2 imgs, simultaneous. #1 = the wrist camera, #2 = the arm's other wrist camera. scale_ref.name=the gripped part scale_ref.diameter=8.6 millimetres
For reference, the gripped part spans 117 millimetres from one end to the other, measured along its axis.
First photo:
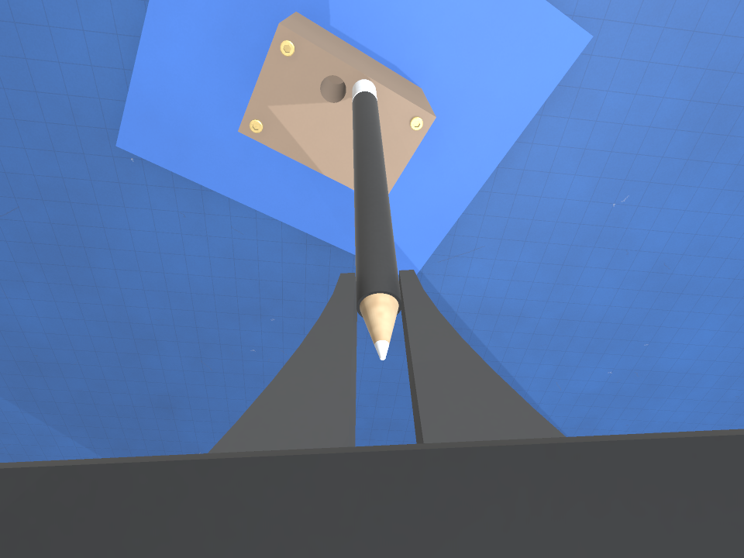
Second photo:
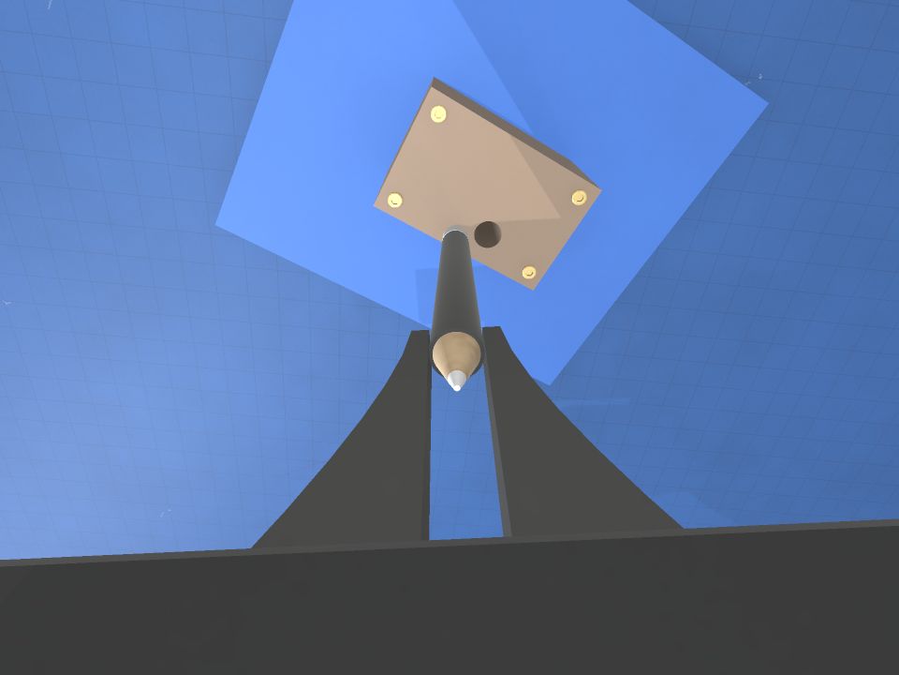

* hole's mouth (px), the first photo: (333,89)
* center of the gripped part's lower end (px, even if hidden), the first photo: (364,90)
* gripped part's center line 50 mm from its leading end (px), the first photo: (368,160)
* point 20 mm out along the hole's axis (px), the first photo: (330,103)
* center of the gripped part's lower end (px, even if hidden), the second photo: (455,237)
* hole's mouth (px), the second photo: (487,234)
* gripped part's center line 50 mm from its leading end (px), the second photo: (455,271)
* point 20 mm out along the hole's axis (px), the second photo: (492,255)
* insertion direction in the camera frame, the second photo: [-0.01, -0.49, 0.87]
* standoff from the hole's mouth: 2.8 mm
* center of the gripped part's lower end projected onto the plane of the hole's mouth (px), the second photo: (455,235)
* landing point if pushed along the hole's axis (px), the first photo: (363,88)
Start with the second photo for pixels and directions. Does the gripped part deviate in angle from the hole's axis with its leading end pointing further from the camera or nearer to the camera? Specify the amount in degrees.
further, 9°
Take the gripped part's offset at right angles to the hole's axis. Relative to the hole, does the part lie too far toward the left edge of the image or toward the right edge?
It lies too far toward the left edge.
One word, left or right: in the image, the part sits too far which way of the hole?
left
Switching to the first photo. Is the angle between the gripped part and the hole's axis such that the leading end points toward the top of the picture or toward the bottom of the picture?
up
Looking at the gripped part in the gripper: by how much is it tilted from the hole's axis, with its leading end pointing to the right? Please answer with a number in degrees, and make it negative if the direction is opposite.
-1
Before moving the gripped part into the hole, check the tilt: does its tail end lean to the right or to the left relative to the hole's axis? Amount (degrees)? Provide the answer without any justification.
right, 1°
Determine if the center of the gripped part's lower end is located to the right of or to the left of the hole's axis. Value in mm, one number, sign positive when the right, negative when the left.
11.2
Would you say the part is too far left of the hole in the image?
No
